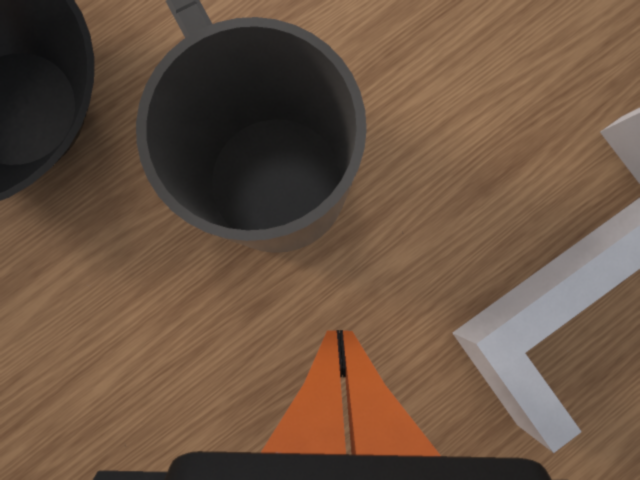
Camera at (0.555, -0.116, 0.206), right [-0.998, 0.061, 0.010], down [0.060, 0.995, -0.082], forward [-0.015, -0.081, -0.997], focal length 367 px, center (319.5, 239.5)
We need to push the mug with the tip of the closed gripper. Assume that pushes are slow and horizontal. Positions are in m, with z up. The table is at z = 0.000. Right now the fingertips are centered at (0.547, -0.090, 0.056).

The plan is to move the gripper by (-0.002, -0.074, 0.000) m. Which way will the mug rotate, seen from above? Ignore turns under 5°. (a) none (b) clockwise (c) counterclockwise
c

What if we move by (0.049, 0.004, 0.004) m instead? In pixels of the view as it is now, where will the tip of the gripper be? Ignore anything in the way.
(215, 354)

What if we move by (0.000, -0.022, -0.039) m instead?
(331, 277)

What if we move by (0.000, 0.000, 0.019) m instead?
(342, 343)

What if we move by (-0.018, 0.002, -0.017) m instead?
(376, 328)
